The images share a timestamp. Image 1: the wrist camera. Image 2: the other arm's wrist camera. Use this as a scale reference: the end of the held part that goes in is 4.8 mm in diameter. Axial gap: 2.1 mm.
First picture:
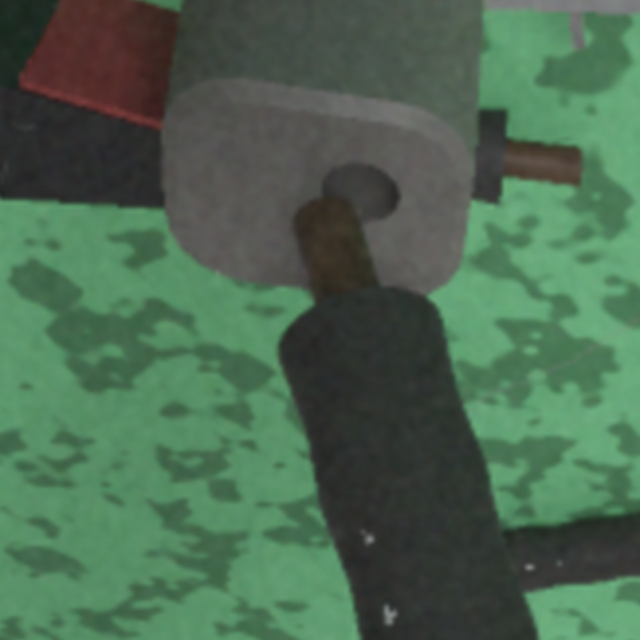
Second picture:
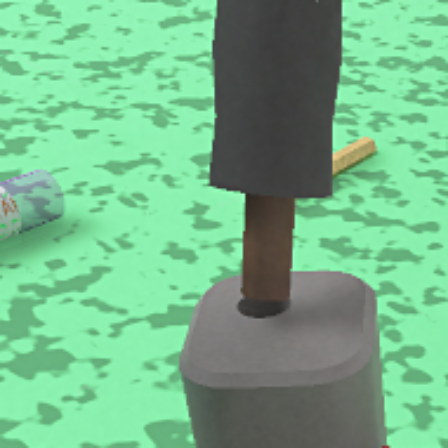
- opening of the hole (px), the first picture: [360, 193]
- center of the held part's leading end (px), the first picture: [324, 217]
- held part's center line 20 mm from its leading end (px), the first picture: [398, 468]
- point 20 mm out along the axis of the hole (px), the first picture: [339, 417]
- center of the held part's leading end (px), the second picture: [265, 296]
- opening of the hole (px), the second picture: [264, 304]
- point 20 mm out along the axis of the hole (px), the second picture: [234, 100]
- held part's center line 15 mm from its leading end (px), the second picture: [273, 131]
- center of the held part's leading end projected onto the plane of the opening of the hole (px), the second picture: [268, 315]
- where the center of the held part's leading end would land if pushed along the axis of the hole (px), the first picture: [326, 195]
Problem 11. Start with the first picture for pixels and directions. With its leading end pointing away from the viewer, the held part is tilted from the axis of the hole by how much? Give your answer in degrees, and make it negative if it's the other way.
-7.8
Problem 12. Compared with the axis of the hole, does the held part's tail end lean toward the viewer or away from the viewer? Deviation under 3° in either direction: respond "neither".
away
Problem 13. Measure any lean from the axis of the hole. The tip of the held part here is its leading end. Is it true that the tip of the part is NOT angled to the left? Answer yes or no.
no
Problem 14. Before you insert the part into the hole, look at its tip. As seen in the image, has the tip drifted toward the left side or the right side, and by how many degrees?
The left side, 19.0 degrees
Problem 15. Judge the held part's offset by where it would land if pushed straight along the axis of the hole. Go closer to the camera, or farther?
Closer.
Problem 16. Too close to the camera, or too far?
Too far.
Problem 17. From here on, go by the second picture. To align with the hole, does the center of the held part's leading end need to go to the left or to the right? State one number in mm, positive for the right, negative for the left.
0
